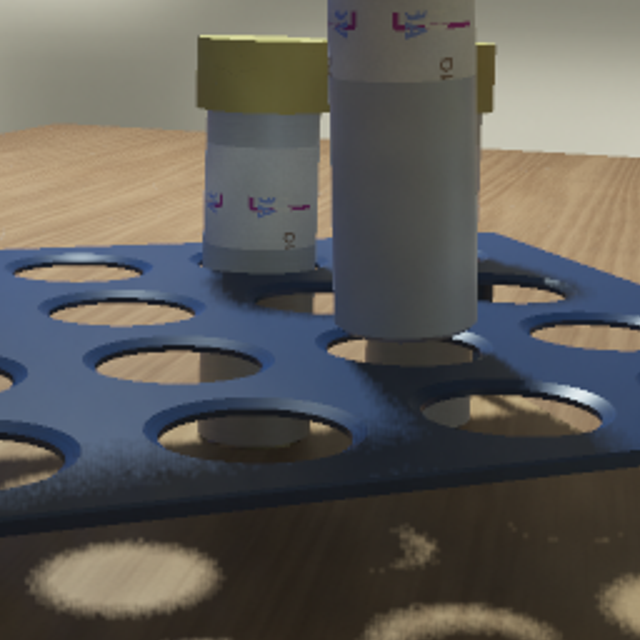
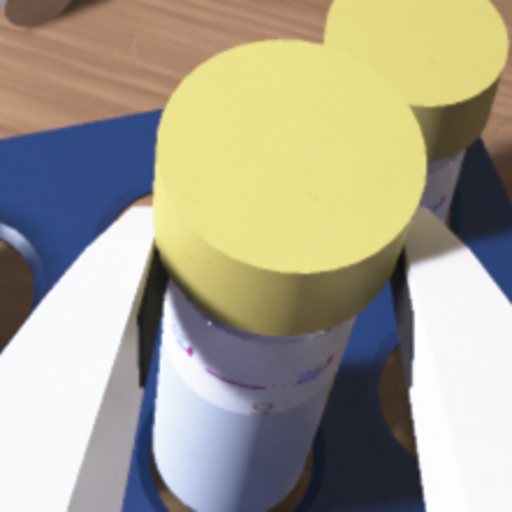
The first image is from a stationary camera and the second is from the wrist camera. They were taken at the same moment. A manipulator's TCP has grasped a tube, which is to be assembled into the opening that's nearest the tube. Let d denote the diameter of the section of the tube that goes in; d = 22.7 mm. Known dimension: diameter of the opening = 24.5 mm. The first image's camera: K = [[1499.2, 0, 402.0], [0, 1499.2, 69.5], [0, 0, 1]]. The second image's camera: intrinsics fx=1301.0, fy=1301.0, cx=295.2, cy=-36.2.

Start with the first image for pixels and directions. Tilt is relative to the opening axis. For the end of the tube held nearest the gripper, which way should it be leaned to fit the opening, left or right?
right
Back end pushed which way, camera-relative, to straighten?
Away from the camera.
